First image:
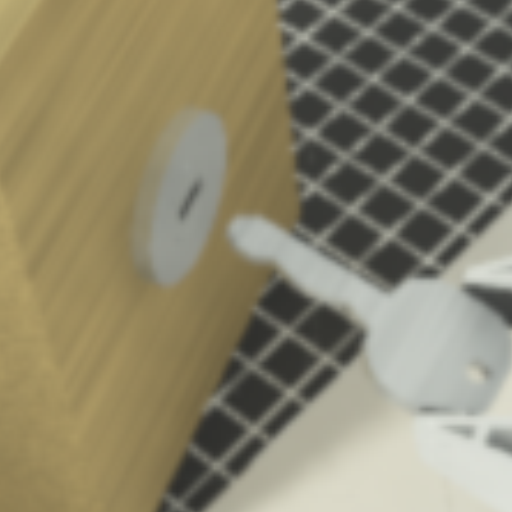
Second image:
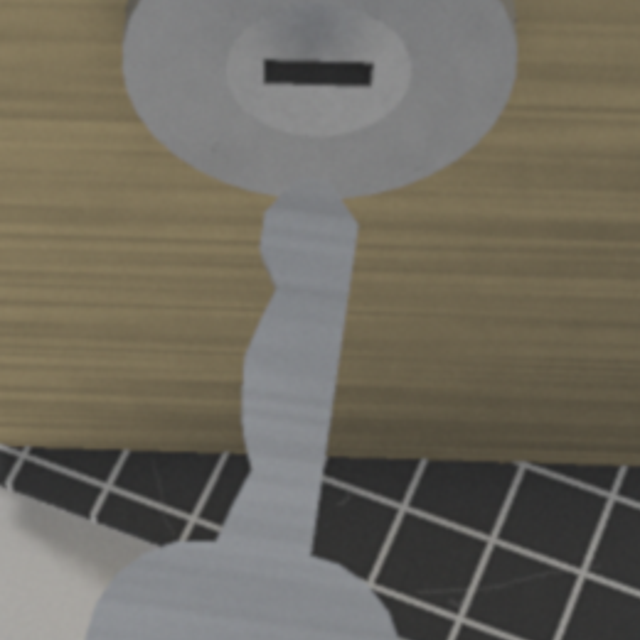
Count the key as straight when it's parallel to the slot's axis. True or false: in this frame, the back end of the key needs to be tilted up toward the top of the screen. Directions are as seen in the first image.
True
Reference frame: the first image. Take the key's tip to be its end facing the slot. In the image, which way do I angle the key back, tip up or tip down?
Tip down
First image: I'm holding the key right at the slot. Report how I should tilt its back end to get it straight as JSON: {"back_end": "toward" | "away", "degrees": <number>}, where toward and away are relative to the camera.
{"back_end": "toward", "degrees": 13.6}
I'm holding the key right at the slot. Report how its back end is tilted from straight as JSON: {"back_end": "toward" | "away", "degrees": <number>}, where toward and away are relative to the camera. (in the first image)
{"back_end": "away", "degrees": 13.6}
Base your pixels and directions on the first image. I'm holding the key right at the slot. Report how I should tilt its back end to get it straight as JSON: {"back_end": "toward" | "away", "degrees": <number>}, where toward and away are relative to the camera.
{"back_end": "toward", "degrees": 13.6}
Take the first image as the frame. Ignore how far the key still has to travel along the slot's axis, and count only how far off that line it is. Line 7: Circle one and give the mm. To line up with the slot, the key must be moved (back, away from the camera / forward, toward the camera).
Forward, toward the camera, 3.5 mm
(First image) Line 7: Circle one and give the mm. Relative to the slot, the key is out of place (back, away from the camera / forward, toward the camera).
Back, away from the camera, 3.5 mm
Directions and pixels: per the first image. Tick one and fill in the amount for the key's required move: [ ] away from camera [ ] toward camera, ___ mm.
Toward camera, 3.5 mm
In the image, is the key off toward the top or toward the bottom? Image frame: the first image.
Bottom
